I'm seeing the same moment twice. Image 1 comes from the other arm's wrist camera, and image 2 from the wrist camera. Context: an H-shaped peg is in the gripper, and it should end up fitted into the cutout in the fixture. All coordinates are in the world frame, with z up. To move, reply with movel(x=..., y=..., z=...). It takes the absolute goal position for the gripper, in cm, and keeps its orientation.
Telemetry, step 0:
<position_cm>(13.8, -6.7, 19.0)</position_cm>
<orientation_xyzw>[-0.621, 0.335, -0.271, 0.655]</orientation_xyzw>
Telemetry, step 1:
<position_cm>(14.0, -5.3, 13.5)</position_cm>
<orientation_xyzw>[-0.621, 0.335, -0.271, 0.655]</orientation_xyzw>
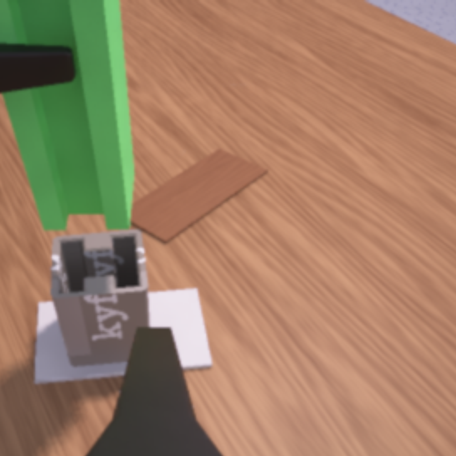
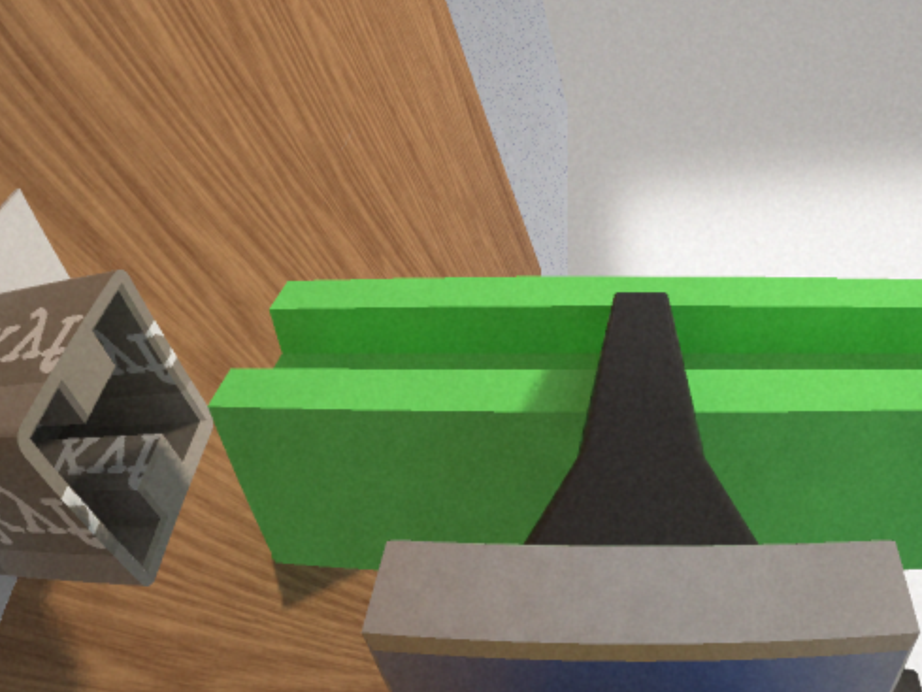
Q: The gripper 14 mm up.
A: movel(x=14.0, y=-5.3, z=14.9)
